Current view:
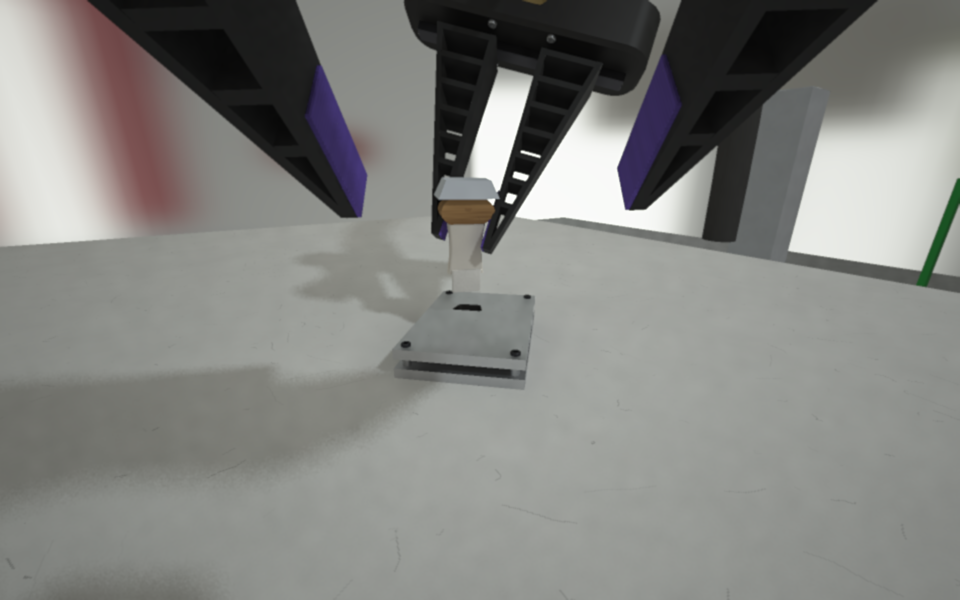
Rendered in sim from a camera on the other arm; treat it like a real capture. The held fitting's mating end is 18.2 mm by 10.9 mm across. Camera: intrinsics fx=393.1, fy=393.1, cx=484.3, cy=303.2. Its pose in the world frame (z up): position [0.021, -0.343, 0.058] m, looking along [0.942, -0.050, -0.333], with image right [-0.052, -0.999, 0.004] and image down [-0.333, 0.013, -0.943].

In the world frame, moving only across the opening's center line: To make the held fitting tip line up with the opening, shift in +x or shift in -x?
+x
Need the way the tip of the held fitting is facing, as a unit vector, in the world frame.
[0.09, 0.03, -1.00]
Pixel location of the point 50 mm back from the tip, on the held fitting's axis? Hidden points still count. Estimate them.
[466, 208]
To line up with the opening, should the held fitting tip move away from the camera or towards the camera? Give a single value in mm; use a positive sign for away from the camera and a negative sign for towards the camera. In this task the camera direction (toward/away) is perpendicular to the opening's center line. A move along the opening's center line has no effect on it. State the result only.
+10.4
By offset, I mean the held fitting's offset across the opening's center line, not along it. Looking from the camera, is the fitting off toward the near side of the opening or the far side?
Near side
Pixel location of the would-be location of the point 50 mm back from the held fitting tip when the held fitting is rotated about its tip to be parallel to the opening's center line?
[463, 207]
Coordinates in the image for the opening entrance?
[468, 307]
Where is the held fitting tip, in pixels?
[464, 288]
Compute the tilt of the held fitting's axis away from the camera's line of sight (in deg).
68°
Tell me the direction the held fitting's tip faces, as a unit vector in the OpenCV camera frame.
[-0.04, 0.91, 0.41]
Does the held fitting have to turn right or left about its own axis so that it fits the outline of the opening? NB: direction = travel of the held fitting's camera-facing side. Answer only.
Left
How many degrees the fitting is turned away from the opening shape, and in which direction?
25° counterclockwise
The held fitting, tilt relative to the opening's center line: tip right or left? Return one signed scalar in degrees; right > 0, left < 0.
-2
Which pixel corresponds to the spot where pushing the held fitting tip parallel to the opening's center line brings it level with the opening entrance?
[465, 312]
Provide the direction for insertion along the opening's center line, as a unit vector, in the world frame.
[0.00, 0.00, -1.00]
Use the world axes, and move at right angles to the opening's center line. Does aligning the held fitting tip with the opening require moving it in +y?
No
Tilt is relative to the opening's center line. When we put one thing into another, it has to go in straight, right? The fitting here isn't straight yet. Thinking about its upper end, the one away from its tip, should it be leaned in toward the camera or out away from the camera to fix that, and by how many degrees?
Out away from the camera, 5 degrees.
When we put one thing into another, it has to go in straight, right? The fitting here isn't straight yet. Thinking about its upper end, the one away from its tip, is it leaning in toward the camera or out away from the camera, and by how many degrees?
In toward the camera, 5 degrees.
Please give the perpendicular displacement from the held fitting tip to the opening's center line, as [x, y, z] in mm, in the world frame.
[10.4, -2.3, 0.0]
